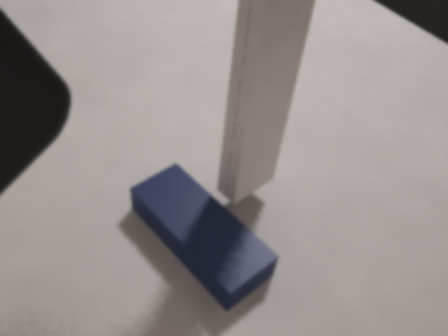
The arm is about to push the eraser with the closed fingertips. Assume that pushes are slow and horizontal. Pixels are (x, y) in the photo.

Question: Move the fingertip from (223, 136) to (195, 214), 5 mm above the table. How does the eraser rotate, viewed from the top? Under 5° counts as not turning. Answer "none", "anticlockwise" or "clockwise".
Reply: anticlockwise
